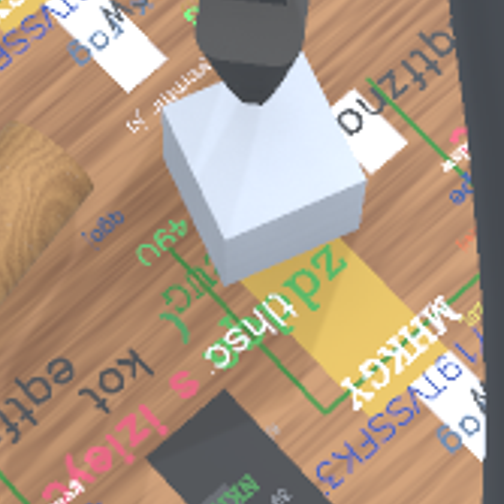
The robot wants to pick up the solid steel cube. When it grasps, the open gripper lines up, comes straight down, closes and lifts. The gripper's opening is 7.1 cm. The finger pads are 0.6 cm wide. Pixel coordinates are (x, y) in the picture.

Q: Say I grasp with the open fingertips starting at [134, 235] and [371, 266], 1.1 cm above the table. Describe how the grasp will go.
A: It slips out as the fingers close.
